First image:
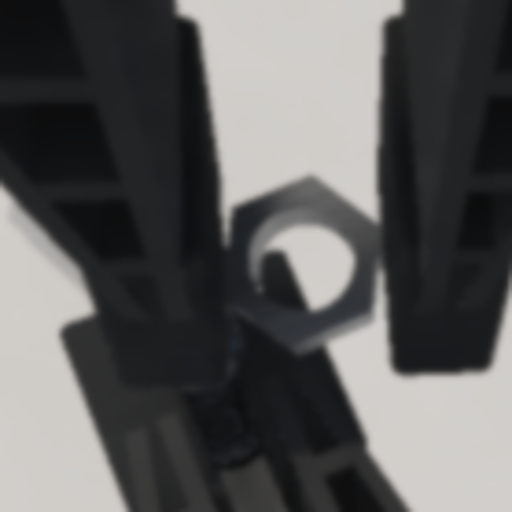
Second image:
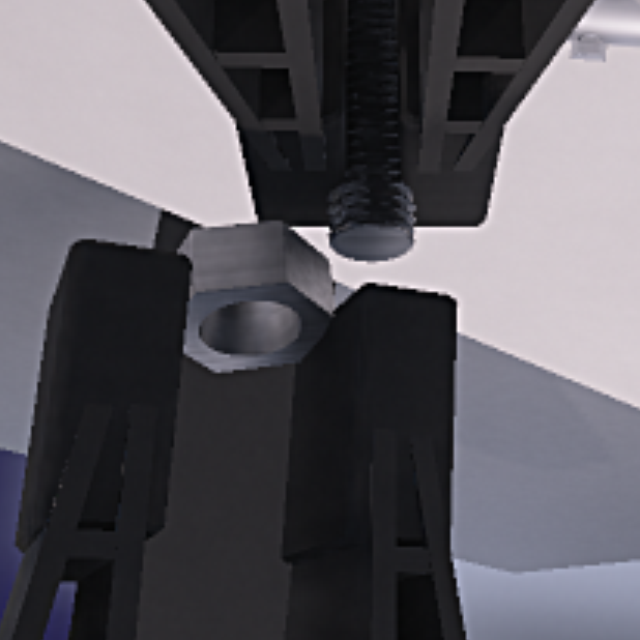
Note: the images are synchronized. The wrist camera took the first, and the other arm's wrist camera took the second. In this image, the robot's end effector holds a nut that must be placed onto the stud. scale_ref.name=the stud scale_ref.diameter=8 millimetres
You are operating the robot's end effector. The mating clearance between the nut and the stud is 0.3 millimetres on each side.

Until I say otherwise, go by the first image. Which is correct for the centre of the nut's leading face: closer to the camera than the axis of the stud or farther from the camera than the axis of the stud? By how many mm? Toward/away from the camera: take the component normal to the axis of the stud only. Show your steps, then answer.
The first image: leading end at [307, 273], stud at [193, 331]
The second image: leading end at [245, 265], stud at [371, 245]
Let g be the gap along the axis, d the offset away from the first image's camera, and s the offset to the right in the first image
s ≈ 10.9 mm
In the first image it looks 1.8 mm out along the axis: 0.37 g + 0.92 d - 0.11 s = 1.8
In the second image it looks 1.8 mm out along the axis: 0.9 g + 0.43 d - 0.08 s = 1.8
Solving: g = 1.7 mm, d = 2.6 mm
Final answer: 2.6 mm farther
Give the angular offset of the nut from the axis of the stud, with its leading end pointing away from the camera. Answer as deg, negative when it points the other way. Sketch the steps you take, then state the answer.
If it were straight, the nut would be seen about 23° from end-on
It's seen about 11° from end-on
Its rear end leans 23 - 11 = 12° closer to the camera, so its leading end points farther from the camera
Final answer: 12
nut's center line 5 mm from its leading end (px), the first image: [303, 263]
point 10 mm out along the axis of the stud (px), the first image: [178, 287]
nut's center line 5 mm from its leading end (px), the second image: [249, 312]
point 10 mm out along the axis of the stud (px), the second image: [372, 348]
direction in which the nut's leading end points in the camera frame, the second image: [-0.21, -0.81, 0.54]
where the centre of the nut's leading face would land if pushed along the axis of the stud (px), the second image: [246, 248]
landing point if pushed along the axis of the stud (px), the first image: [308, 281]
